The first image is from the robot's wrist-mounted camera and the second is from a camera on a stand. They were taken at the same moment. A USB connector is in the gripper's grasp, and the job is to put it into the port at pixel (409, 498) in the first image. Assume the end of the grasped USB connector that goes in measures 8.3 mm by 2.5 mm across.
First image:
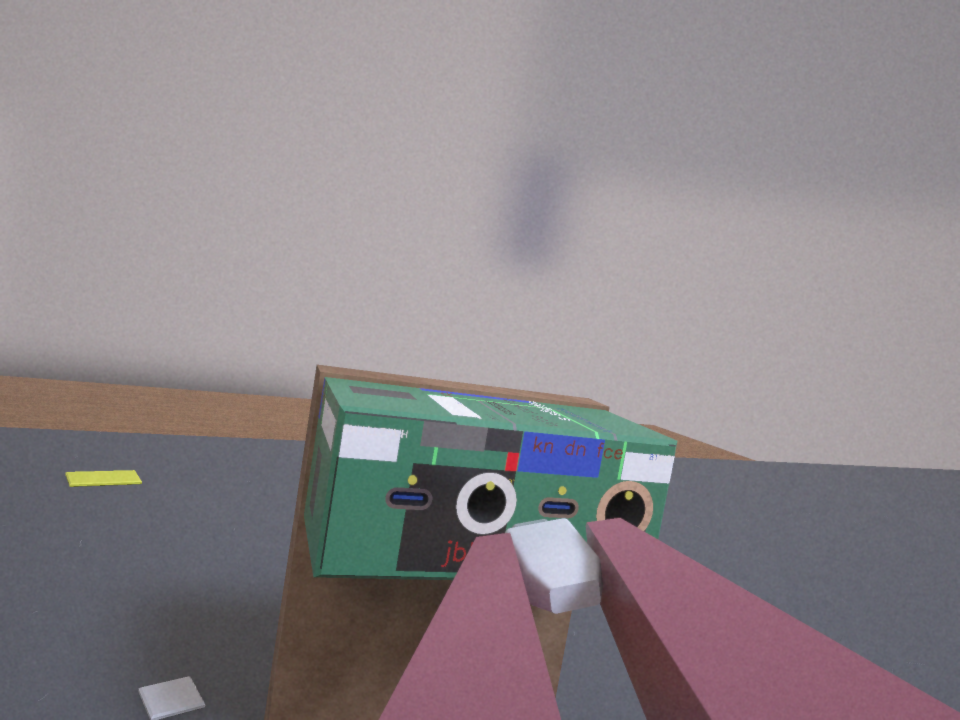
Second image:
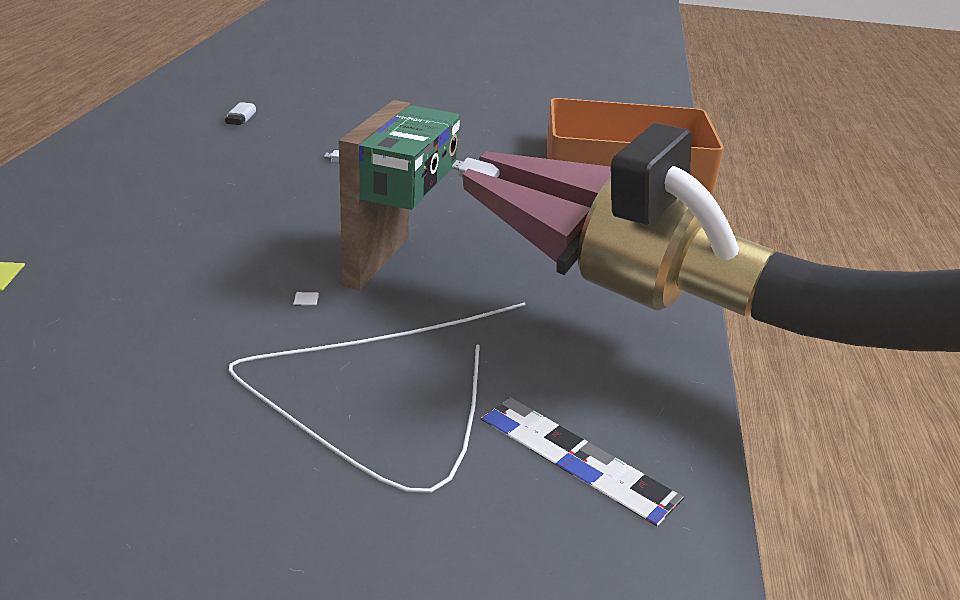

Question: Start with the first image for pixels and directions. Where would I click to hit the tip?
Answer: (530, 526)

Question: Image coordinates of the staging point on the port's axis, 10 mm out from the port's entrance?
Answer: (419, 514)

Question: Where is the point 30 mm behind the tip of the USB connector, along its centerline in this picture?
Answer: (571, 590)

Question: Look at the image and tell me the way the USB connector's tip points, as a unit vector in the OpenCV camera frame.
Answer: [-0.16, -0.11, 0.98]

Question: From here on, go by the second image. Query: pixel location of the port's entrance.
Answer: (424, 173)

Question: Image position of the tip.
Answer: (454, 164)

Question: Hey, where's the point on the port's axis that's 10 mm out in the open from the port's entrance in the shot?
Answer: (438, 176)

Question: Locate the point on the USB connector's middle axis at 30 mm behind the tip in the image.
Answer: (493, 174)

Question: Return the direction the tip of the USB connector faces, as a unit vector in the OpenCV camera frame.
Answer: [-0.88, -0.29, 0.37]

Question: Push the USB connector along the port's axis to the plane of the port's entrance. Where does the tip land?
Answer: (437, 161)

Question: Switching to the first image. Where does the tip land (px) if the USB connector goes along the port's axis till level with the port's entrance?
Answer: (510, 506)

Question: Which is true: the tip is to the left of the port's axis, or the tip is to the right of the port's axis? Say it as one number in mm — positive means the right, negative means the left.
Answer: 24

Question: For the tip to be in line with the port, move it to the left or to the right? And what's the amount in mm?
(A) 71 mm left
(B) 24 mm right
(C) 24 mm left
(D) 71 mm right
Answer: C

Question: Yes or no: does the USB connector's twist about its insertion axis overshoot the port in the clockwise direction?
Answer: No

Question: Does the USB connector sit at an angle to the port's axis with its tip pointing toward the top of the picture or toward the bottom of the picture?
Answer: down

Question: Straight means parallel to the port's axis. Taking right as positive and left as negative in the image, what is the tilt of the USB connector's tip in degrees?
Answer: 8.9°

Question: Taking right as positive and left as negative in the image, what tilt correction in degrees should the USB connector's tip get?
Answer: -8.9°

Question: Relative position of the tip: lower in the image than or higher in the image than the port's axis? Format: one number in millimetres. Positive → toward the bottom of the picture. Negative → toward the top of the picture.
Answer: 5

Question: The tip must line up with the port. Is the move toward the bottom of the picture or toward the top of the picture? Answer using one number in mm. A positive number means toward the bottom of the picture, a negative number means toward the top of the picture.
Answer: -5

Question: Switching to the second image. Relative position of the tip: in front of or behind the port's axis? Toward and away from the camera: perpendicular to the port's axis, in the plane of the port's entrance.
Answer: behind

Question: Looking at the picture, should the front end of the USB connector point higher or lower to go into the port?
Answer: lower

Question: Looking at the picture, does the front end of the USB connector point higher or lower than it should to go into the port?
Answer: higher
